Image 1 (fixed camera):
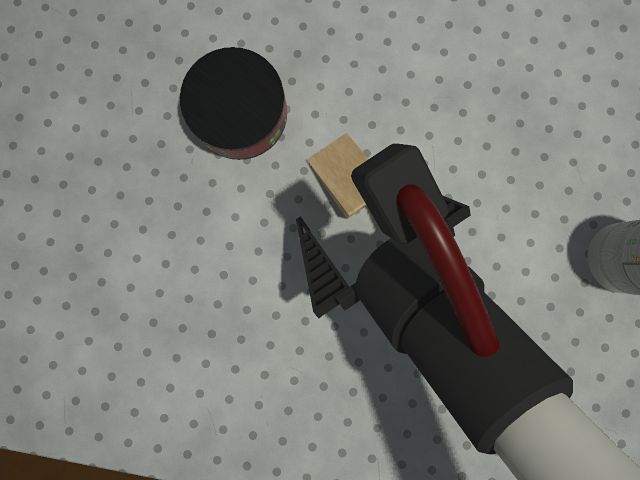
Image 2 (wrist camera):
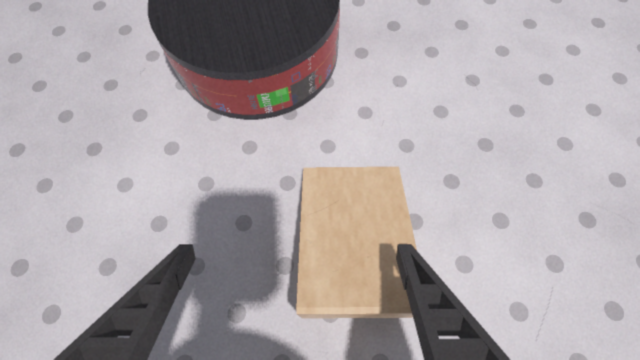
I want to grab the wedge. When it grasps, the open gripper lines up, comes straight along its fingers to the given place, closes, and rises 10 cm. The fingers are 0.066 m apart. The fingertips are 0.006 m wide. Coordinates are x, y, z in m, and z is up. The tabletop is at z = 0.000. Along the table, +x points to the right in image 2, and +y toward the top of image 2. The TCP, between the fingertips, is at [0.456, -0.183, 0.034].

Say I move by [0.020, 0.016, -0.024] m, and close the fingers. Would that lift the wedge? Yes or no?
Yes

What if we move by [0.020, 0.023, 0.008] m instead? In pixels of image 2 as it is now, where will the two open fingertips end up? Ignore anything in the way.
[255, 178] and [455, 177]
